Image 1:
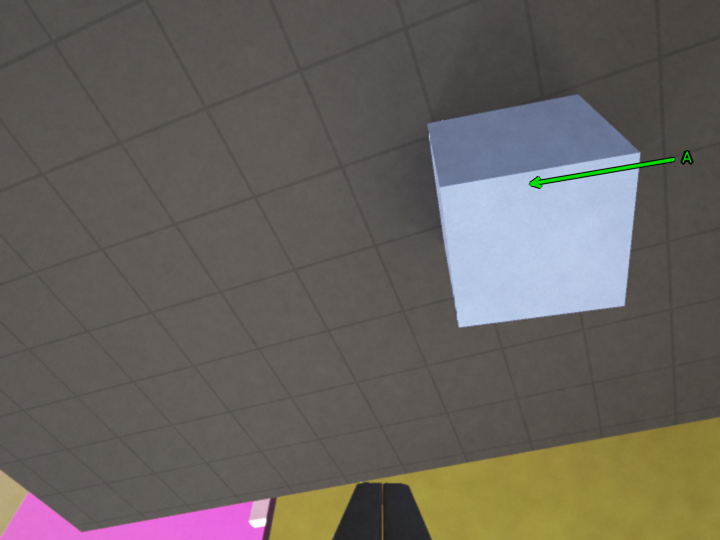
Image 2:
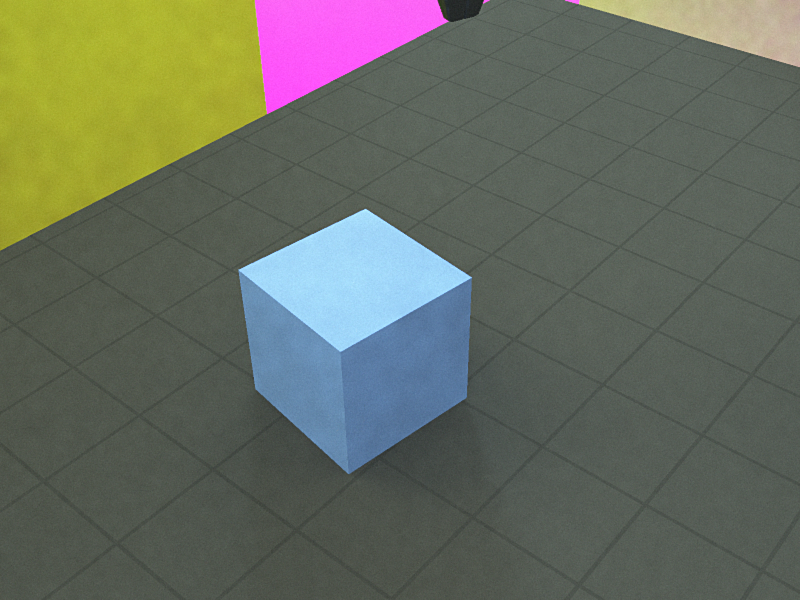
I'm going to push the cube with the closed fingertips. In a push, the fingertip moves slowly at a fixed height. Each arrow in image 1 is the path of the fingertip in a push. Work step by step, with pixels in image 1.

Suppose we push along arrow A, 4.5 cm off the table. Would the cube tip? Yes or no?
Center of mass: [519, 208]
Path: [673, 159] to [531, 183]
The push is 4.5 cm up, and the edge of the base is 3.3 cm past the center of mass.
Tipping takes table friction over about 0.7, and most tables have less.
Answer: No
